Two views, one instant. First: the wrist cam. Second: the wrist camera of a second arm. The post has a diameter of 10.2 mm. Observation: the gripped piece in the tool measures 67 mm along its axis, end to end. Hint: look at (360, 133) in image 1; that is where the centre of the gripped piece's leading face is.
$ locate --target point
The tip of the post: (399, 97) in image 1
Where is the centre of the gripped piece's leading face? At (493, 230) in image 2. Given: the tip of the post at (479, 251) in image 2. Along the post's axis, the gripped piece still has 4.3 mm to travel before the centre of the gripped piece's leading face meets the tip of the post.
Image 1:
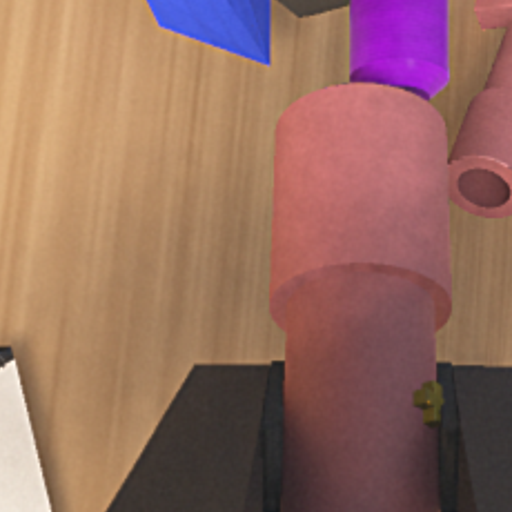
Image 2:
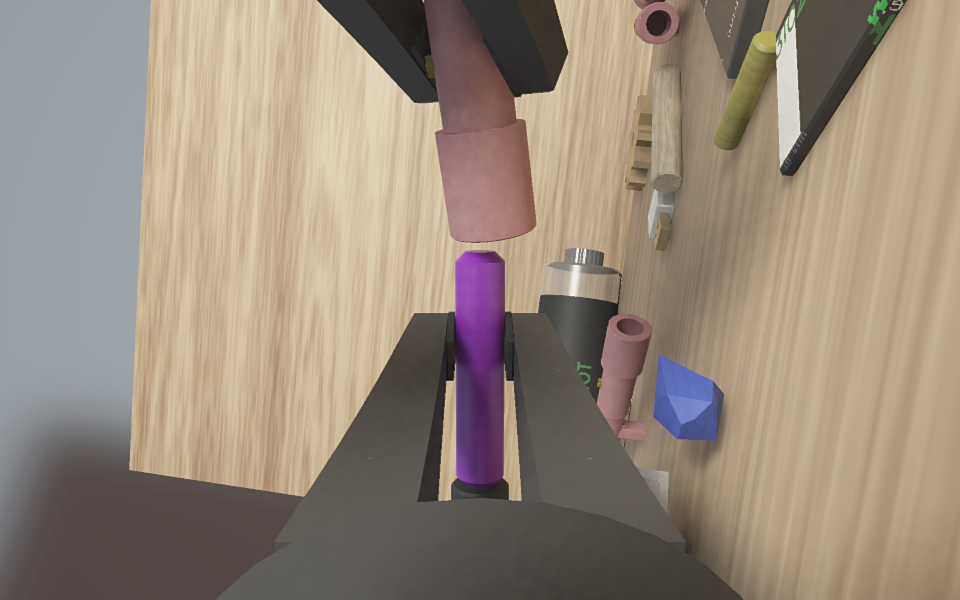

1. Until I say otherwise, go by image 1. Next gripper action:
Tilt the gripped piece's tail end 14 deg away from the viewer, pivoting on its leading end. Shift the gripped piece 3.9 mm to the right and 1.1 mm away from the viewer. Then push it straight on.
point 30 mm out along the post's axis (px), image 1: (399, 385)
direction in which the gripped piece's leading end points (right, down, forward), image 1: [0.01, -0.87, 0.49]
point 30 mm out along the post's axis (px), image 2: (479, 98)
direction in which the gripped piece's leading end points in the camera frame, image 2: [0.13, 0.93, 0.34]
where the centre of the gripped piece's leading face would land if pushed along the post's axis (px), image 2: (493, 252)
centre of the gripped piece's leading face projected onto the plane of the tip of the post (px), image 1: (361, 93)

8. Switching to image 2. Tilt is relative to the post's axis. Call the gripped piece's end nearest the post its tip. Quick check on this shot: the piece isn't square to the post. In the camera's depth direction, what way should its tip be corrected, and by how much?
Toward the camera, 12°

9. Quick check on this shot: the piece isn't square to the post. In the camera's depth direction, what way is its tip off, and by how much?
Away from the camera, 12°

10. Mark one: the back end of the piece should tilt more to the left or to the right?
right
